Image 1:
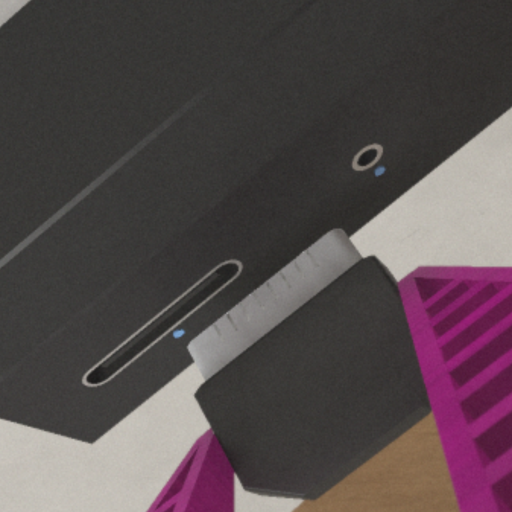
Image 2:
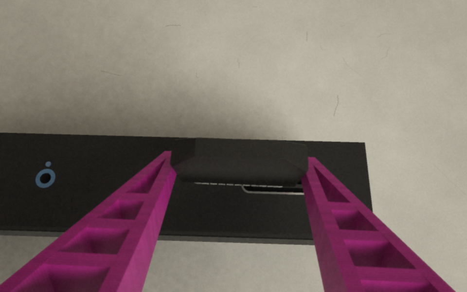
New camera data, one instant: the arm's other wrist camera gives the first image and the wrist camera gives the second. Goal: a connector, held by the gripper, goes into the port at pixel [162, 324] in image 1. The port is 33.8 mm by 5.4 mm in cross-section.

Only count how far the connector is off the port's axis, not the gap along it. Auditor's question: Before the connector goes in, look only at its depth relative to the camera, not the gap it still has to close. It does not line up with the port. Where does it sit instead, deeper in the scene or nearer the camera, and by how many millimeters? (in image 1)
Nearer the camera, 5 mm

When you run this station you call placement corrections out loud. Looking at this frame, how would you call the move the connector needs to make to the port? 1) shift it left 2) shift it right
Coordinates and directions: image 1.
1

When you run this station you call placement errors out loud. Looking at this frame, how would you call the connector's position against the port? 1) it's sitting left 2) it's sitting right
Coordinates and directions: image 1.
2

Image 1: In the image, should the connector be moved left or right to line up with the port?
Left
